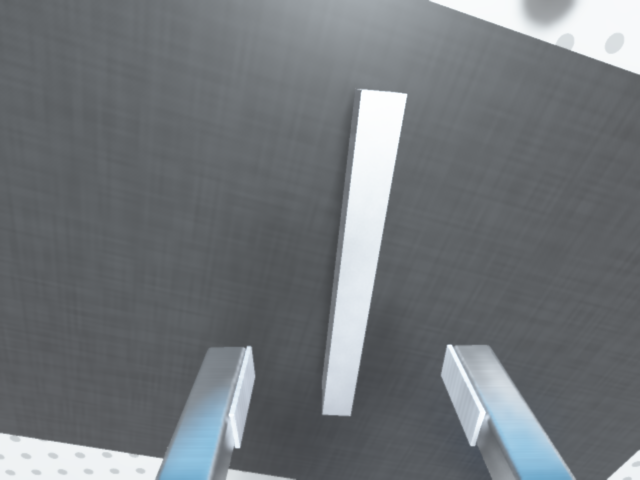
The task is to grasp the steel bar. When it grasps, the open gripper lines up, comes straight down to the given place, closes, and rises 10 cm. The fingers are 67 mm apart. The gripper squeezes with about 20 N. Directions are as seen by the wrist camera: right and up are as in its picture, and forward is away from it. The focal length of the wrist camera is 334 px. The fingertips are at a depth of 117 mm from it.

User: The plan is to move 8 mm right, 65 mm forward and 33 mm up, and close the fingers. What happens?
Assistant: It's held firmly, and lifts cleanly.

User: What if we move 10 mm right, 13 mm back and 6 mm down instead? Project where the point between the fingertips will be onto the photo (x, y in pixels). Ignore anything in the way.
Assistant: (385, 394)

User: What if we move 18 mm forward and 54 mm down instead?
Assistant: (344, 477)

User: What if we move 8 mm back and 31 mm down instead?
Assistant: (350, 464)

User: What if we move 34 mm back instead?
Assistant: (360, 410)
